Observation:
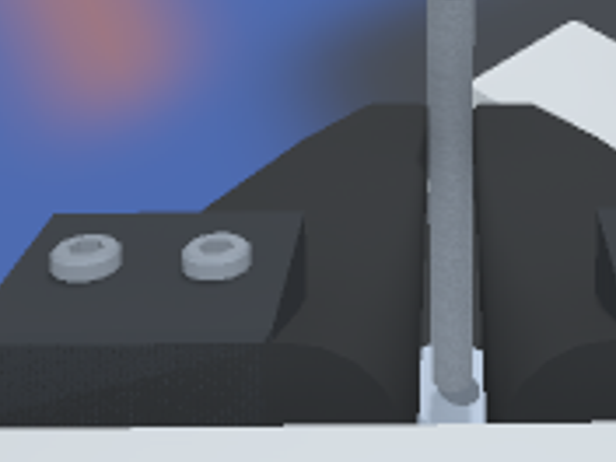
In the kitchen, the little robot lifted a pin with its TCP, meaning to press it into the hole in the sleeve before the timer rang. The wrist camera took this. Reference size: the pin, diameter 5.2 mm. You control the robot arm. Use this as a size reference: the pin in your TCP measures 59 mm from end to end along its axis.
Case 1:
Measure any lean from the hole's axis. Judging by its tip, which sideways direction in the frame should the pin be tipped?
Left

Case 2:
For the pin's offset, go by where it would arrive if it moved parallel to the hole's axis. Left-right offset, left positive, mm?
1.3 mm

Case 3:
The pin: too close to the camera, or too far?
Too close

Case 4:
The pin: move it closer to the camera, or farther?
Farther

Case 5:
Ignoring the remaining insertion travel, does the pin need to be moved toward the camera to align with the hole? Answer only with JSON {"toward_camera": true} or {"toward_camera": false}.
{"toward_camera": false}
